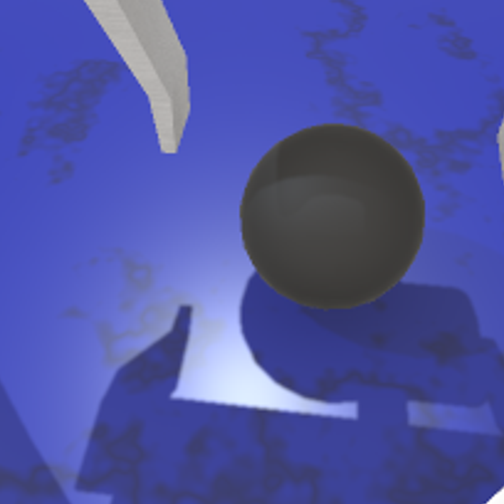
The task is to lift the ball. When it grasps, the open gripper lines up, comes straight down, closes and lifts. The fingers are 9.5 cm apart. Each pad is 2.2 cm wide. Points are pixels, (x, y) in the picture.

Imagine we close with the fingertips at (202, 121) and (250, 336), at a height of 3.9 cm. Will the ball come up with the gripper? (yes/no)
no
